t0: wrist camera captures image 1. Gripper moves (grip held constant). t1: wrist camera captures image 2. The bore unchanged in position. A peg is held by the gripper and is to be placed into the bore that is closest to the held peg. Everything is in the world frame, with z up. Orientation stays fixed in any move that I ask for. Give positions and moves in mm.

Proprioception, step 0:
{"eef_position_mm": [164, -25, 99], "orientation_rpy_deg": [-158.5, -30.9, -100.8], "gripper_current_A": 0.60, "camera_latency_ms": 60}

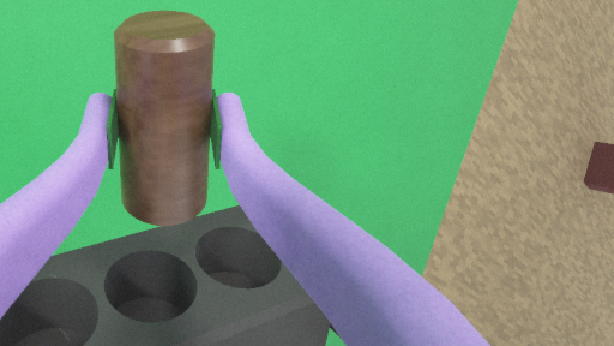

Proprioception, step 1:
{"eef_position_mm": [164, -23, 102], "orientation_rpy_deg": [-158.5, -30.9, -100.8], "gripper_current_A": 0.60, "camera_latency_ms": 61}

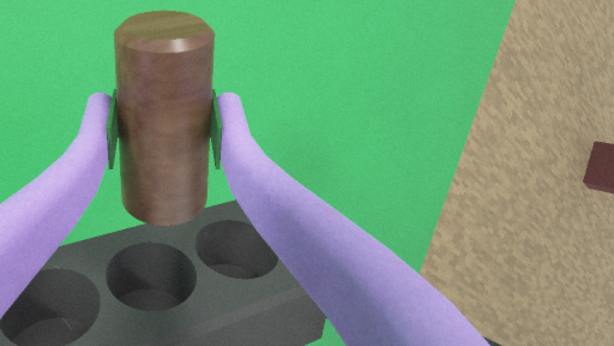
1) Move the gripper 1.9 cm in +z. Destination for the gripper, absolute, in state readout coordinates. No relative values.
[164, -23, 121]

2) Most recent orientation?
[-158.5, -30.9, -100.8]
